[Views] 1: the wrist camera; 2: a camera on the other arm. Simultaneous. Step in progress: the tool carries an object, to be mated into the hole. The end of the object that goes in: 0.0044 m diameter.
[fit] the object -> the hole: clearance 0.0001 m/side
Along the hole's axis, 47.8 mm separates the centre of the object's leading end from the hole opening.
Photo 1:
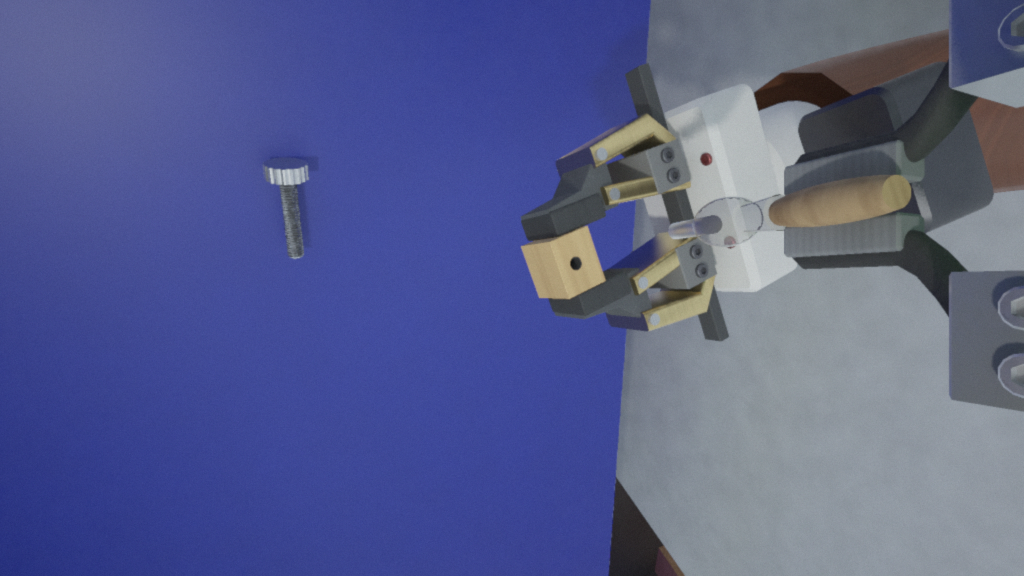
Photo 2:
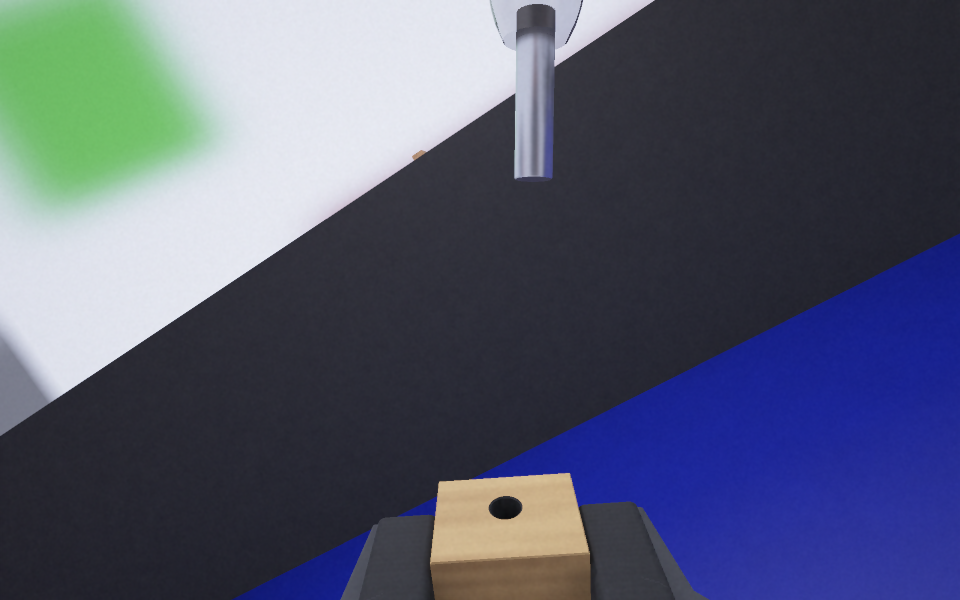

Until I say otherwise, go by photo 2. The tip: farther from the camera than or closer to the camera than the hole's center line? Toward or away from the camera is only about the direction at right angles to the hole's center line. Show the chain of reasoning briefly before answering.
Photo 2: tip at [533, 179], hole at [505, 507]
Photo 1: tip at [675, 231], hole at [575, 263]
Let g be the gap along the axis, d the offset away from photo 2's camera, and s the offset to the right in photo 2
s ≈ 6.3 mm
In photo 2 it looks 34.8 mm out along the axis: 0.76 g + 0.65 d - 0.03 s = 34.8
In photo 1 it looks 27.0 mm out along the axis: 0.55 g - 0.8 d - 0.22 s = 27.0
Solving: g = 48.1 mm, d = -2.4 mm
Answer: Closer
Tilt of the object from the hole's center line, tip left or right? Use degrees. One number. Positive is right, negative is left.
-4
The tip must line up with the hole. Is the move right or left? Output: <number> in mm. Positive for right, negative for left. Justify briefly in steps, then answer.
Tip at [533, 179], hole at [505, 507]
Gap along the axis ≈ 47.8 mm
Pushed straight in, it lands at [549, 517]
Its miss has a component of 43.0 px right
Scale that way ≈ 6.88 px/mm
Offset = 43.0 / 6.88 = 6.2 mm
Answer: -6.2
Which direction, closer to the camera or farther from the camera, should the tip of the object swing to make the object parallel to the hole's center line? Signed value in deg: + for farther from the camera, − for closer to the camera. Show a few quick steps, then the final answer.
If it were straight, the object would be seen about 83° from end-on
It's seen about 98° from end-on
Its rear end leans 98 - 83 = 15° farther from the camera, so its tip points closer to the camera
Answer: 15
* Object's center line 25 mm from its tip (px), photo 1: [730, 221]
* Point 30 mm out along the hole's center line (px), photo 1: [631, 259]
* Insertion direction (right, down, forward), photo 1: [-0.45, 0.00, 0.90]
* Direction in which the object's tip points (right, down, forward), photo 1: [-0.18, -0.02, 0.98]
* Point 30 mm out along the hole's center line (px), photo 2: [490, 319]
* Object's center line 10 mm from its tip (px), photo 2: [534, 89]
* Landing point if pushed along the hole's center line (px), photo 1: [576, 244]
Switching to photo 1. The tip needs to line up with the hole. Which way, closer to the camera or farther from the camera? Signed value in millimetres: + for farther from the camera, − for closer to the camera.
-0.9
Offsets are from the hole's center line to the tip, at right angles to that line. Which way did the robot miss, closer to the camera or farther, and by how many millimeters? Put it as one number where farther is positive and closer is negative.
+0.9 mm
